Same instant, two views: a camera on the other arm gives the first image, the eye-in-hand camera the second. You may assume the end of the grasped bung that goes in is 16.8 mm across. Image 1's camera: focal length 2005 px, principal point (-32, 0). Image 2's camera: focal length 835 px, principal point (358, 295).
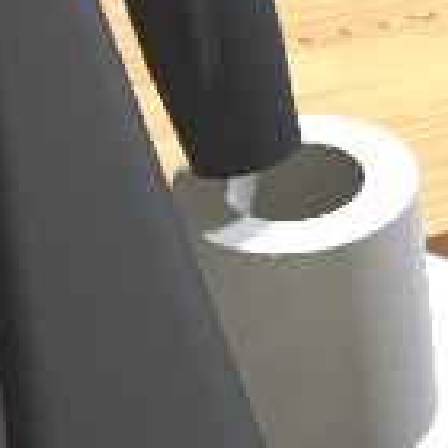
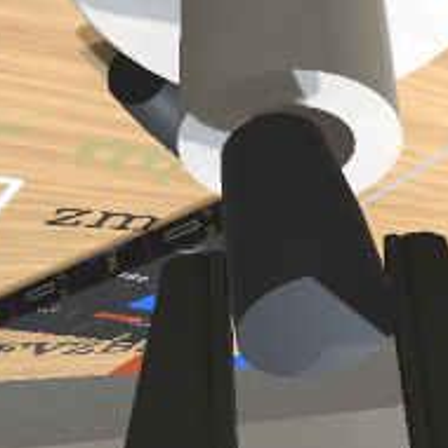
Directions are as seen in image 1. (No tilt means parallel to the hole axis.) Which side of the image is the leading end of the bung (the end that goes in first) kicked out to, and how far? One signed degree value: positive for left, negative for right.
-9°

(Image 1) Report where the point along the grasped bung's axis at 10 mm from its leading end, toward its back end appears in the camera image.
(223, 79)

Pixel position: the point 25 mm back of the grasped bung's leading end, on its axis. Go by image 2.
(312, 304)

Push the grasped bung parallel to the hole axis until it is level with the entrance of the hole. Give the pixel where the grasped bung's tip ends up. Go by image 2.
(273, 126)

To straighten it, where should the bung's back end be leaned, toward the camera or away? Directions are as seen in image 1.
It should be leaned toward the camera.

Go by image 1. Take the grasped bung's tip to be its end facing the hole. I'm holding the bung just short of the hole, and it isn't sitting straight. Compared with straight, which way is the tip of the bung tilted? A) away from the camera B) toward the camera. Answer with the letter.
B

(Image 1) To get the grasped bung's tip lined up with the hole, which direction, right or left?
right

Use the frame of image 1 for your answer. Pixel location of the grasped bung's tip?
(246, 154)

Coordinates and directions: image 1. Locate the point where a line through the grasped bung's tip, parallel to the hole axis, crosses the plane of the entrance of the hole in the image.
(250, 187)

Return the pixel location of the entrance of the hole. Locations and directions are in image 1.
(292, 180)

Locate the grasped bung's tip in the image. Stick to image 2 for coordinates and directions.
(274, 156)

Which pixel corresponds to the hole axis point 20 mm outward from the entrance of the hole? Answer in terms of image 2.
(299, 276)

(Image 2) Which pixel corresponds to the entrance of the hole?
(291, 147)
